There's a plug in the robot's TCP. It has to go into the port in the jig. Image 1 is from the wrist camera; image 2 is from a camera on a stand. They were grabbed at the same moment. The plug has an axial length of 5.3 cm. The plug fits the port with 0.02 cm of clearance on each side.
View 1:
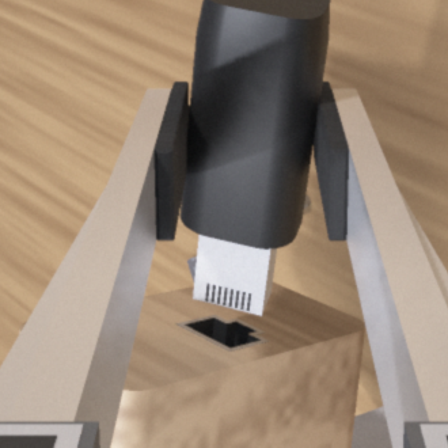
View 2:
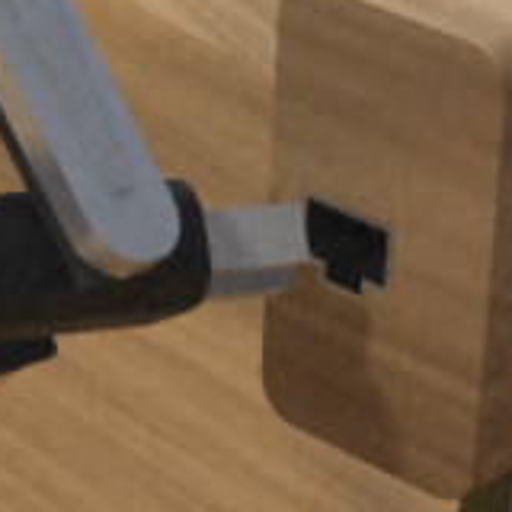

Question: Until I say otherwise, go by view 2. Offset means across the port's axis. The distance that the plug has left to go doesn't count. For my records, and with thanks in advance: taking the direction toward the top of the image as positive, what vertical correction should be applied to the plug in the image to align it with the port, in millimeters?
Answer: -3.3 mm
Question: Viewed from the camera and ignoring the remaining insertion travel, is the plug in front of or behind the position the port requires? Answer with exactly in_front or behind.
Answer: behind
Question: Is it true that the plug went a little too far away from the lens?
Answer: Yes
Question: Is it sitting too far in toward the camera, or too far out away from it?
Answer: Too far out away from it
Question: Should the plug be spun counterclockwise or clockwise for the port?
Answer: Clockwise
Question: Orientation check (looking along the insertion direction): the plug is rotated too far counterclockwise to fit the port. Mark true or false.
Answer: True
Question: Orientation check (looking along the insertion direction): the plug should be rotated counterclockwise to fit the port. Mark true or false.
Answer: False
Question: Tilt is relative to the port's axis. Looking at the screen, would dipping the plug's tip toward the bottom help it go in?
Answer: No
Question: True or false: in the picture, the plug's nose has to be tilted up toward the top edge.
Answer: True
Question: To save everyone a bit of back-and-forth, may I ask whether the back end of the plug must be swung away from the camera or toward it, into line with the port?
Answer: Toward
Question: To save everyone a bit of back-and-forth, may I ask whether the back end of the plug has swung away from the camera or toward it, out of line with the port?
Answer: Away
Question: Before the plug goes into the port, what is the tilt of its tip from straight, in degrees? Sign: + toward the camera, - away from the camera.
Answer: +3°
